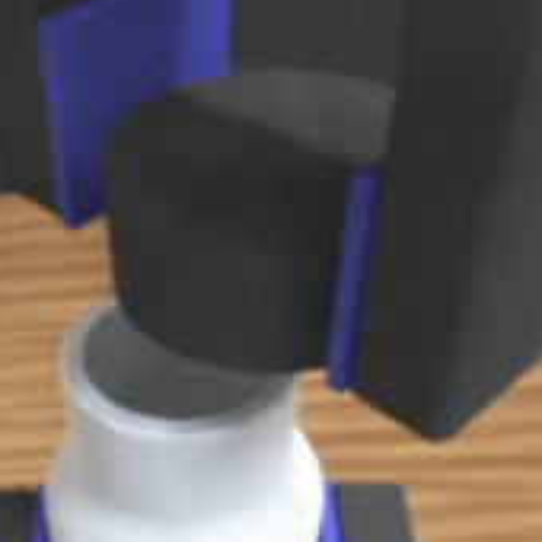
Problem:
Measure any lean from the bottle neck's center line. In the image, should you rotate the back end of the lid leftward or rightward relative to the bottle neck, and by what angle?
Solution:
Rightward, 2°

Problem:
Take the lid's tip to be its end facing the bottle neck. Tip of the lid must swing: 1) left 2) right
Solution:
1

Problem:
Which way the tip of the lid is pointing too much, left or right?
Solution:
It points too much to the right.

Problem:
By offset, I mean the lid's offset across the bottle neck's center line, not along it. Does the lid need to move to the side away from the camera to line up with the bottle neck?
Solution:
Yes

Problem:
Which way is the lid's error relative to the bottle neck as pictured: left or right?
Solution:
Right

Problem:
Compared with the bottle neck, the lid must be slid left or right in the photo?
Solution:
Left

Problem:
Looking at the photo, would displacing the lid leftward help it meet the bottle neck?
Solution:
Yes

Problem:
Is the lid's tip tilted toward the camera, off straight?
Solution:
Yes.

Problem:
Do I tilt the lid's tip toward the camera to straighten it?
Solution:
No.

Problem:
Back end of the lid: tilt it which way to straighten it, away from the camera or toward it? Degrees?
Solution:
Toward the camera, 2°
